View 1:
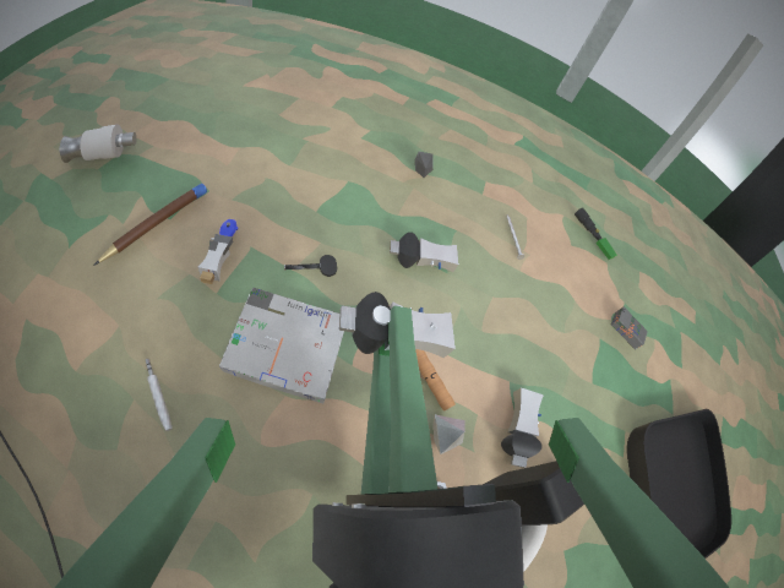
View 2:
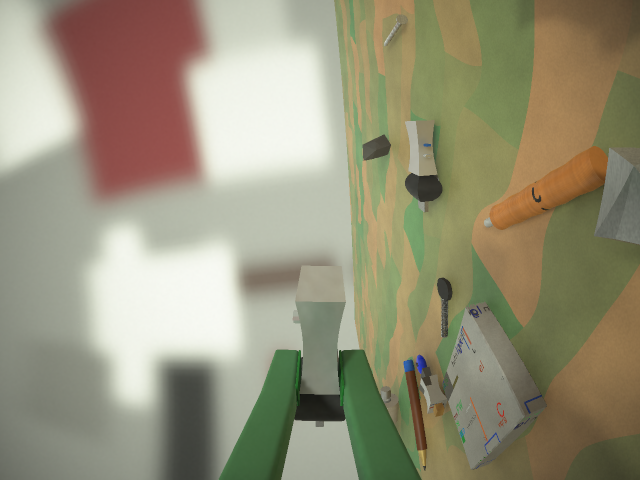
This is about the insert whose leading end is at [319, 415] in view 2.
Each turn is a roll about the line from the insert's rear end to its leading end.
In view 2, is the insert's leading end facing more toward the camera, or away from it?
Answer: away
